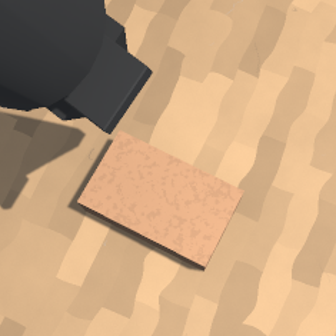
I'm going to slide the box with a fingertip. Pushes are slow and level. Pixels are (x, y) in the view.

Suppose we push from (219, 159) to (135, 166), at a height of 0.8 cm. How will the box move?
It slides, and turns counterclockwise by about 20° (seen from above).
